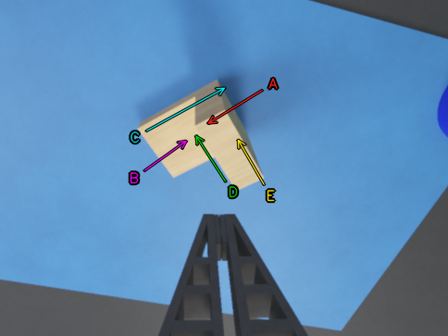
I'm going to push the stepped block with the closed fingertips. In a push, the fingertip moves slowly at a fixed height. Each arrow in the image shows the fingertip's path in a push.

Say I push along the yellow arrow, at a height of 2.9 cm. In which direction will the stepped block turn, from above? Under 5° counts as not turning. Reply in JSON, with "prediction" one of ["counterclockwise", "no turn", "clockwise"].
{"prediction": "counterclockwise"}

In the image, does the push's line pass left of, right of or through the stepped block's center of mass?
Right of it

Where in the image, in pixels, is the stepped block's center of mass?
(209, 132)

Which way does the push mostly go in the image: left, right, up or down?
up

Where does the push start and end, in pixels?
From (264, 184) to (238, 140)
